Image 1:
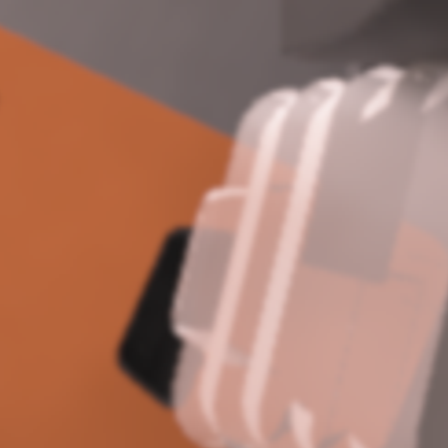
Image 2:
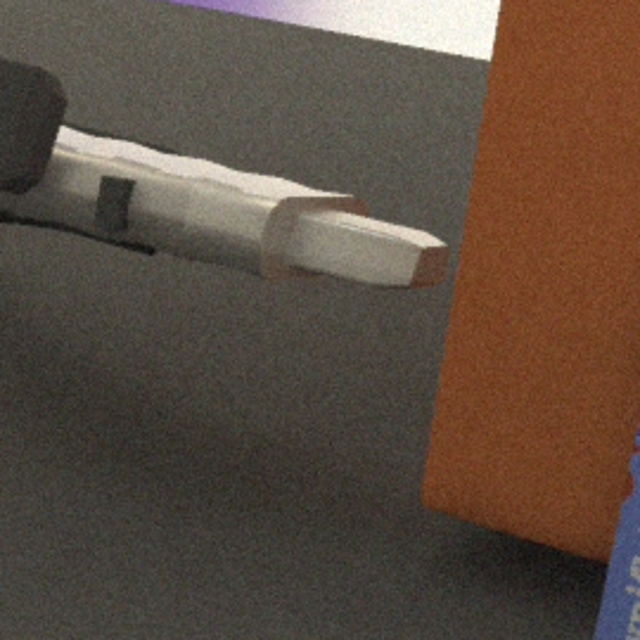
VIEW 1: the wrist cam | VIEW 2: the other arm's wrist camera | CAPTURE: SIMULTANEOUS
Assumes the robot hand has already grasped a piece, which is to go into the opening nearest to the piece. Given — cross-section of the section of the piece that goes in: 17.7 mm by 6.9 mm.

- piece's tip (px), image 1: (211, 268)
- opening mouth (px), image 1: (179, 309)
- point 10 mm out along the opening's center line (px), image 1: (206, 312)
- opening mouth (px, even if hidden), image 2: (500, 279)
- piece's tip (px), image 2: (431, 266)
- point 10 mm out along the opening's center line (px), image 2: (429, 262)
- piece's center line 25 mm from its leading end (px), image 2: (258, 222)
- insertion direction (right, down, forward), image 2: [0.91, 0.25, -0.32]
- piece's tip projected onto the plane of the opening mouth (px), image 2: (490, 281)
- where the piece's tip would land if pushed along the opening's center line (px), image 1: (189, 267)
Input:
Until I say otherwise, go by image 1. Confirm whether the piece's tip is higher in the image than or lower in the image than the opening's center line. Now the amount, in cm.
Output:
0.44 cm higher
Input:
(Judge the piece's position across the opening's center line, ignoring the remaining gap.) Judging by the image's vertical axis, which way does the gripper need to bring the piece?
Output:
Down
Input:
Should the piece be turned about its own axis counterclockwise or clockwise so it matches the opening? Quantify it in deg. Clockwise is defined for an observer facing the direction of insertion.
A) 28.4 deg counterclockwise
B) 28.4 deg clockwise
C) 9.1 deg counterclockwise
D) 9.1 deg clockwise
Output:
D
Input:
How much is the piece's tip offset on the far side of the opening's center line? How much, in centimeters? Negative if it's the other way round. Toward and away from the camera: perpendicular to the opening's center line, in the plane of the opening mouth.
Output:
0.07
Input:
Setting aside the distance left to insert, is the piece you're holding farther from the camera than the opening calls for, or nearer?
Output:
Farther
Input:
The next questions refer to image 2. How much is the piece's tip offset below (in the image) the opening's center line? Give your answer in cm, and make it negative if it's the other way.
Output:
0.05
